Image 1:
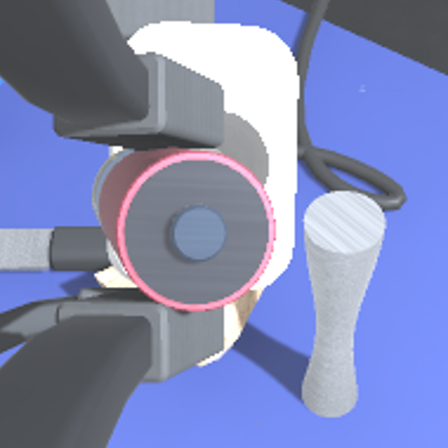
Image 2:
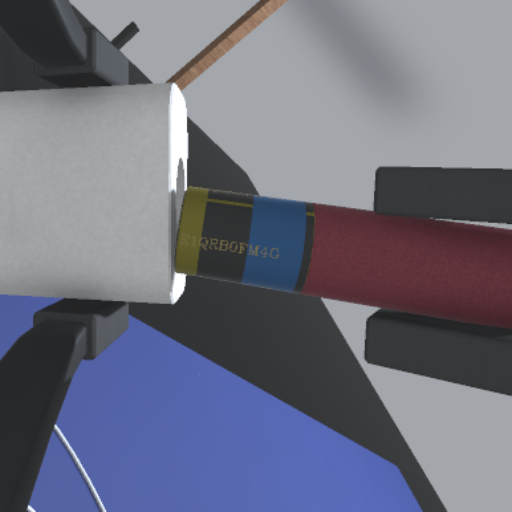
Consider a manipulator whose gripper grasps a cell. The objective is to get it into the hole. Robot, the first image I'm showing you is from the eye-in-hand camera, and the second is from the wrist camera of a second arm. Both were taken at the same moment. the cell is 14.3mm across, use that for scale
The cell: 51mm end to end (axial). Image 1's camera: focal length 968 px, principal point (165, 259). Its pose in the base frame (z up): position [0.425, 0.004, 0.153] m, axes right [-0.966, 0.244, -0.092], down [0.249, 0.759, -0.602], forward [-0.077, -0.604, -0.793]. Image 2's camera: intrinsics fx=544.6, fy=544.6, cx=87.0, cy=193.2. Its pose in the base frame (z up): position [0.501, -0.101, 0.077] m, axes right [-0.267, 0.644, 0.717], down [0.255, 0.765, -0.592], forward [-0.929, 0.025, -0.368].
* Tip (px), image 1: (143, 196)
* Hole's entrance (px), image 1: (215, 164)
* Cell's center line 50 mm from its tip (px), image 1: (197, 232)
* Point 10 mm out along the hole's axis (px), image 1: (225, 156)
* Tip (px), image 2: (180, 229)
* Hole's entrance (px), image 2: (181, 199)
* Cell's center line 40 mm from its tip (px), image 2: (453, 270)
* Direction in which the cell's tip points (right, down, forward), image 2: [-0.96, -0.14, 0.23]
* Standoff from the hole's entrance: 1.0 mm
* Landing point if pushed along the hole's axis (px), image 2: (174, 228)
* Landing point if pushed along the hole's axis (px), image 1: (143, 196)
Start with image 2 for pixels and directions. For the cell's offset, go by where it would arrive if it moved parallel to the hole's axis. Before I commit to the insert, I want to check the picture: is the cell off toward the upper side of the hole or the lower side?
It's off toward the lower side in the picture.
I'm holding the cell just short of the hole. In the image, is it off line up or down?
down
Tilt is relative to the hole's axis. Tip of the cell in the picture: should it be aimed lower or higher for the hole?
lower
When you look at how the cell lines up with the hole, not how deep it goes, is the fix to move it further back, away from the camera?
Yes
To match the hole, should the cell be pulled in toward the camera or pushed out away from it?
Pushed out
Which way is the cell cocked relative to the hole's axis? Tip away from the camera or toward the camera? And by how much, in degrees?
Toward, 2.7 degrees
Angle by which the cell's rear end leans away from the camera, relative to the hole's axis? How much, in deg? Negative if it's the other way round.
2.7
